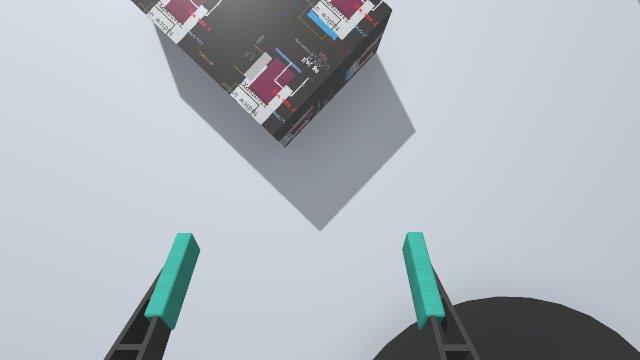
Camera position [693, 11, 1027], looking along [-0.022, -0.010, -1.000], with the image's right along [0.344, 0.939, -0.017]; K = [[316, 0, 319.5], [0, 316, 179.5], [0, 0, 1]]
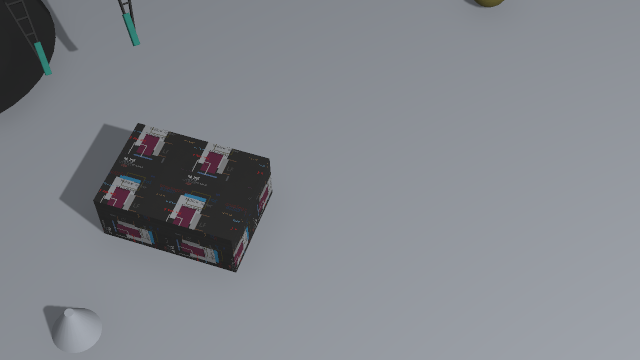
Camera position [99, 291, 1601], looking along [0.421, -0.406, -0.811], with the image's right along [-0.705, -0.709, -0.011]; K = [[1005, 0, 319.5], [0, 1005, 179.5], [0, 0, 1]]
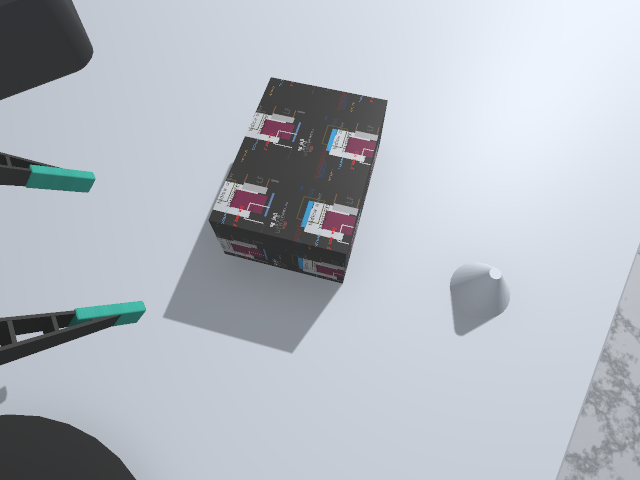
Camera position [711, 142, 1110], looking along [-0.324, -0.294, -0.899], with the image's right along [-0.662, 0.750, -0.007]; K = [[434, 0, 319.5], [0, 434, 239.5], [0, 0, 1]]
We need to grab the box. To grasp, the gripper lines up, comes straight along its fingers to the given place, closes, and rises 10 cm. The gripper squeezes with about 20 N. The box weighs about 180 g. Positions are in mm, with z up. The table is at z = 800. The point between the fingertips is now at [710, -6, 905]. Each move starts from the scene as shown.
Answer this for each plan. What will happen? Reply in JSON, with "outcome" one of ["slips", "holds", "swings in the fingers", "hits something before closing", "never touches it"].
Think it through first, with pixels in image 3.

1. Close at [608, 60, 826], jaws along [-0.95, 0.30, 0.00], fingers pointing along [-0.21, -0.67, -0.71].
Open fingertips: [283, 274] and [377, 222]
Their height above the table: 26 mm
Way in: clear.
The fingers overlap it by 32 mm from their tips.
They meet a corner or a slope.
That's too steep for friction to hold.
Answer: {"outcome": "slips"}

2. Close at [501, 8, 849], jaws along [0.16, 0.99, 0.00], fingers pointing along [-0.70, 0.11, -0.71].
Open fingertips: [337, 75] and [406, 134]
Their height above the table: 49 mm
Way in: clear.
The fingers overlap it by 13 mm from their tips.
They meet a corner or a slope.
That's too steep for friction to hold.
Answer: {"outcome": "slips"}
